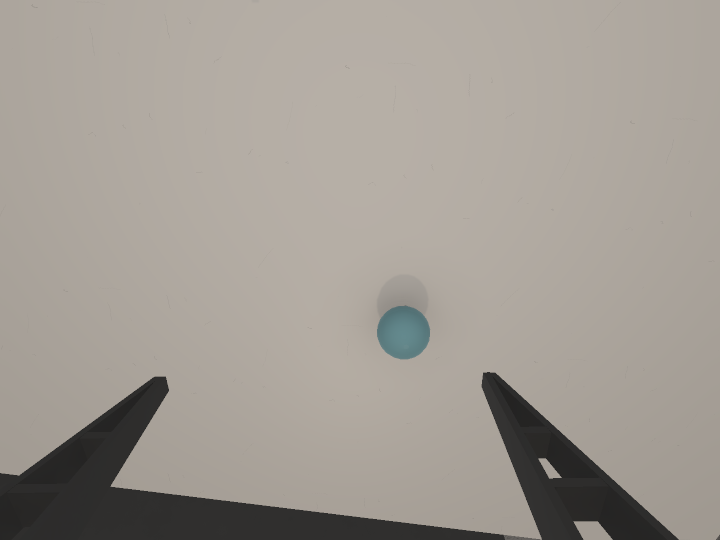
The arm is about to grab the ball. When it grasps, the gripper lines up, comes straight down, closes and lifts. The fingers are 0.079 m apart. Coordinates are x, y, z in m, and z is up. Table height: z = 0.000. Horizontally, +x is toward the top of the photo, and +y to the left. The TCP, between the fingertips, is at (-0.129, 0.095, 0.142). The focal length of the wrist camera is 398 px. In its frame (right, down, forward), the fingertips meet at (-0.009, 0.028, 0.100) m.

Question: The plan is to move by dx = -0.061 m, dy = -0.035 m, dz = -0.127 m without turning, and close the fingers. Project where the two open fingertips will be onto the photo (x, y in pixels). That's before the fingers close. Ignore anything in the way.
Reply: (337, 333) and (467, 331)

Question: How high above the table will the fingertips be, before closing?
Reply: 0.015 m

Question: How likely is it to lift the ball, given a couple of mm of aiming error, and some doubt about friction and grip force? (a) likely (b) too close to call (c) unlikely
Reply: a

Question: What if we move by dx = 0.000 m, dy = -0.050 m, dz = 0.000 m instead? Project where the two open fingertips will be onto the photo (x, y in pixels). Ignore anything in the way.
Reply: (368, 383) and (684, 379)

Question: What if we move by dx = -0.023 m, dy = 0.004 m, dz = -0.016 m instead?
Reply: (191, 410) and (446, 407)

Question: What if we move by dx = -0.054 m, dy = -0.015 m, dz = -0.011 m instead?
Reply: (259, 498) and (501, 495)

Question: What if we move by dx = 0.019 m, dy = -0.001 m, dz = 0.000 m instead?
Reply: (155, 318) and (494, 314)

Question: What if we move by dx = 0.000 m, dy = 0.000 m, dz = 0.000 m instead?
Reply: (169, 383) and (483, 379)

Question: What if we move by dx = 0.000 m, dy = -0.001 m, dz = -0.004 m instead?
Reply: (178, 373) and (481, 369)

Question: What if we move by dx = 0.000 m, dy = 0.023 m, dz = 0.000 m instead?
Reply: (74, 383) and (388, 379)
